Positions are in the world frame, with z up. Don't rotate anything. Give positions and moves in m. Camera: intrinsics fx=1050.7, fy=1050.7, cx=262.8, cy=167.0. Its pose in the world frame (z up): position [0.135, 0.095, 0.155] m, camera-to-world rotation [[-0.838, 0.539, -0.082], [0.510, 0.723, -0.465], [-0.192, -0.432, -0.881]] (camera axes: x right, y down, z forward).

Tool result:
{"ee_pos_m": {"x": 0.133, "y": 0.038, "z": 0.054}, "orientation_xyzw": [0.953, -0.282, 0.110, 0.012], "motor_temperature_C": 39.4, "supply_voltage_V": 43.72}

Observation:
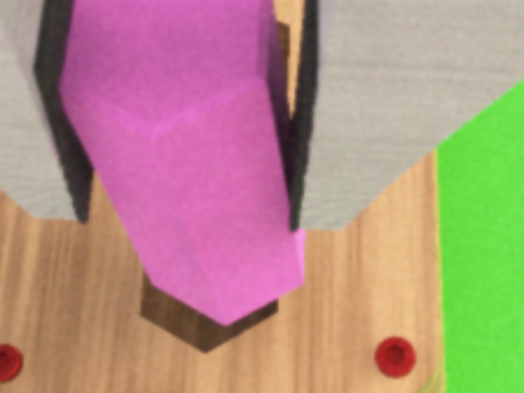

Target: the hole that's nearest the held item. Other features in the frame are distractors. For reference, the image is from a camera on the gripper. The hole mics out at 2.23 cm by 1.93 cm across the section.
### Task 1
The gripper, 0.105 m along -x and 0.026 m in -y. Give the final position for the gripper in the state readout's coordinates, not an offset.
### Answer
{"x": 0.028, "y": 0.012, "z": 0.054}
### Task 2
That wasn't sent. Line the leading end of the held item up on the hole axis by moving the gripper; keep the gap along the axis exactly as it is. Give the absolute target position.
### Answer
{"x": 0.137, "y": 0.035, "z": 0.054}
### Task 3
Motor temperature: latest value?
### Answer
39.4 C
